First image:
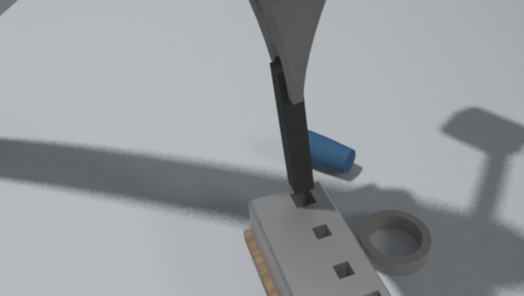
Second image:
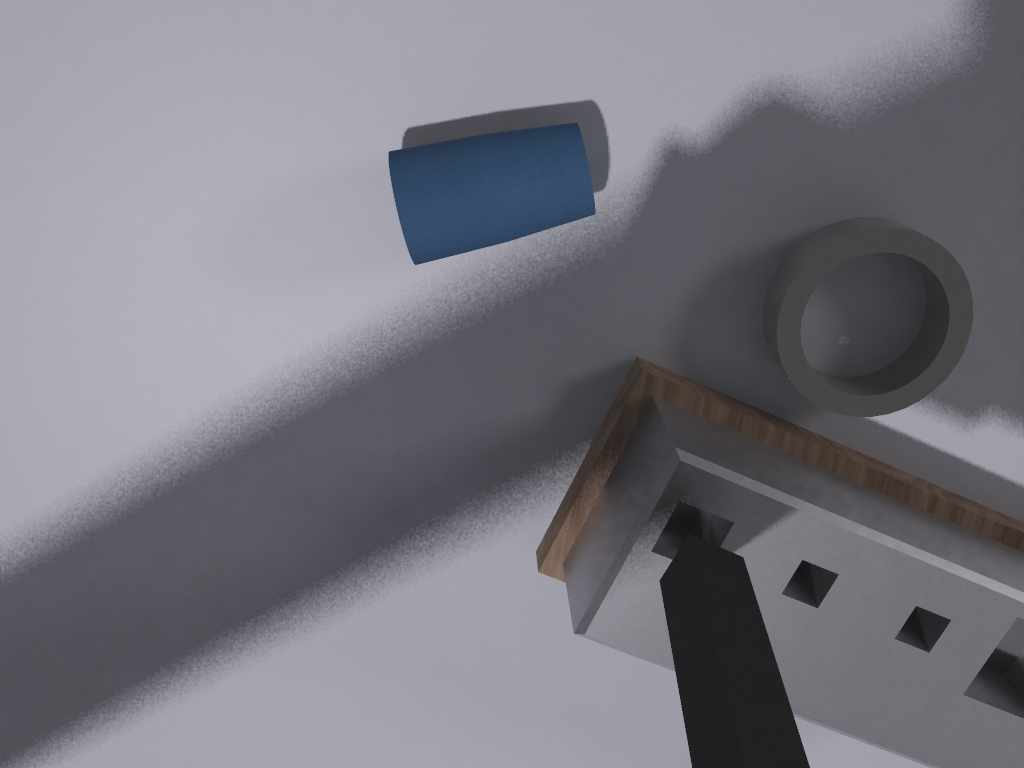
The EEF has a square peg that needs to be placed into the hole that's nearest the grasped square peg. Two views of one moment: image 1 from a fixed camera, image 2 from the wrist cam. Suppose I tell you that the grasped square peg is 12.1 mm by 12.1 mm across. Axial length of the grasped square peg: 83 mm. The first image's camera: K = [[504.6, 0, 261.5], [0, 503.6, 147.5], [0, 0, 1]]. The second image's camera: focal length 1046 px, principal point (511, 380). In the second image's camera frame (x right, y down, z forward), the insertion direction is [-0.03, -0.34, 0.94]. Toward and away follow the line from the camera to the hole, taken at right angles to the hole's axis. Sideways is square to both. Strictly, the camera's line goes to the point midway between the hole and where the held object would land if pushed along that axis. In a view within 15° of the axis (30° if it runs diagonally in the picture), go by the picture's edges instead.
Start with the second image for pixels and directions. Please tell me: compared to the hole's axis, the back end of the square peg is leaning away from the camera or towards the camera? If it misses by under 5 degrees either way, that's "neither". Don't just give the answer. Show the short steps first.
Leading end at (701, 569)
50 mm back along its center line: (745, 749)
If it were straight, that would be at (767, 736)
The difference has a component of 6.1 px away from the camera
At about 5.3 px/mm, that's 6.1 / 5.3 = 1.2 mm
Its back end leans asin(1.2 / 50) = 1° that way, so its leading end points towards the camera
Answer: neither
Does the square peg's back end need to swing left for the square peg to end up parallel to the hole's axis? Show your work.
Leading end at (701, 569)
50 mm back along its center line: (745, 749)
If it were straight, that would be at (767, 736)
The difference has a component of 26.0 px left
At about 6.56 px/mm, that's 26.0 / 6.56 = 4.0 mm
Its back end leans asin(4.0 / 50) = 5° that way, so its leading end points right
Answer: no
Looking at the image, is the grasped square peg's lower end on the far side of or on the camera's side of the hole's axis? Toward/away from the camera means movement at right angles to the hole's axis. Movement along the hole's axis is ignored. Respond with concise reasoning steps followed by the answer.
The second image: leading end at (701, 569), hole at (692, 537)
The first image: leading end at (301, 185), hole at (303, 198)
Let g be the gap along the axis, d the offset away from the second image's camera, and s the offset to the right in the second image
s ≈ -0.8 mm
In the second image it looks 6.4 mm out along the axis: 0.51 g + 0.86 d = 6.4
In the first image it looks 7.8 mm out along the axis: 0.7 g - 0.67 d - 0.27 s = 7.8
Solving: g = 11.5 mm, d = 0.6 mm
Answer: far side
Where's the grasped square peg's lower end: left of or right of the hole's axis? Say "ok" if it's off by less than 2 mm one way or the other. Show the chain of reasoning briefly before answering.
Leading end at (701, 569), hole at (692, 537)
Gap along the axis ≈ 11.5 mm
Pushed straight in, it lands at (689, 540)
Its miss has a component of 3.8 px left
Scale that way ≈ 4.84 px/mm
Offset = 3.8 / 4.84 = 0.8 mm
Answer: ok
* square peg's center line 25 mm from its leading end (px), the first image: (296, 153)
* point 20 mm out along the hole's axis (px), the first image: (302, 174)
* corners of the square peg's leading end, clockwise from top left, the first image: (288, 182), (306, 176), (314, 188), (295, 194)
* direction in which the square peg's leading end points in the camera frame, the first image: [0.15, 0.77, 0.63]
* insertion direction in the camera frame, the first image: [0.07, 0.77, 0.64]
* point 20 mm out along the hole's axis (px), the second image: (713, 587)
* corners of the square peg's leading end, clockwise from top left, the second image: (689, 533), (743, 557), (712, 603), (659, 580)
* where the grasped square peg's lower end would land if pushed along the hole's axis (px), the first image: (301, 198)
